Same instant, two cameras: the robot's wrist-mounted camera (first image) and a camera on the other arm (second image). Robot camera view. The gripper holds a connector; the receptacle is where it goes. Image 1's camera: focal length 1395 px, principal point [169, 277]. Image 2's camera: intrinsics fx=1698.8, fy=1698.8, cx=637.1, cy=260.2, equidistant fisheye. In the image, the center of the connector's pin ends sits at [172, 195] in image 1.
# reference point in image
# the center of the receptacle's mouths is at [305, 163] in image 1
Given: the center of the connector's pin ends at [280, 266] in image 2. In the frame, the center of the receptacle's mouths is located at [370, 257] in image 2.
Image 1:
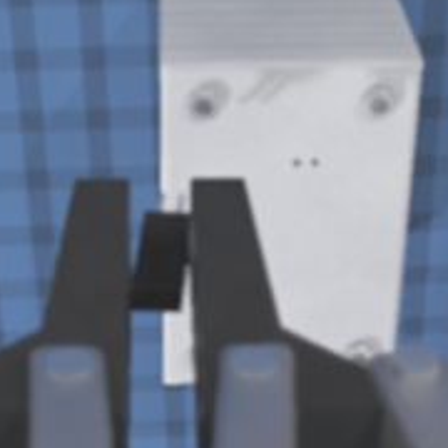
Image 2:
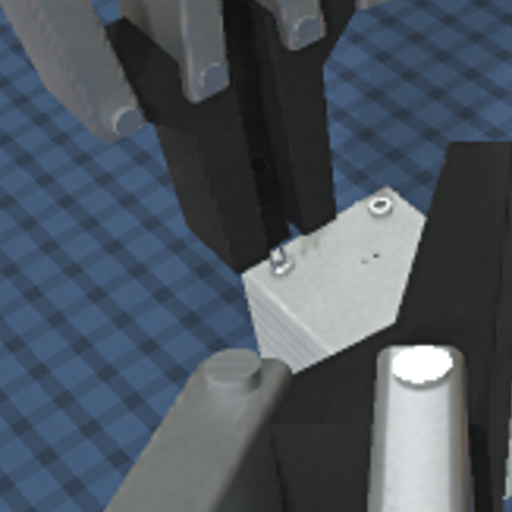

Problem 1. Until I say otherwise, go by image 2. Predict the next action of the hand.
Swing the connector's back end 4 degrees right and 4 degrees away from the camera, pivoting on its tip. Move the connector 16.4 mm right and 8.2 mm away from the camera. Then push it straight in.
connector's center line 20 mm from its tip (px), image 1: [159, 280]
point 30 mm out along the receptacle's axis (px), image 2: [351, 131]
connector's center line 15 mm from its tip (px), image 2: [261, 207]
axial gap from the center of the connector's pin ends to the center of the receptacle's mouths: 9.6 mm
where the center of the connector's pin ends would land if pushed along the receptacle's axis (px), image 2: [288, 304]
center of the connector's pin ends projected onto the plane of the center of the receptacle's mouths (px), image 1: [171, 161]
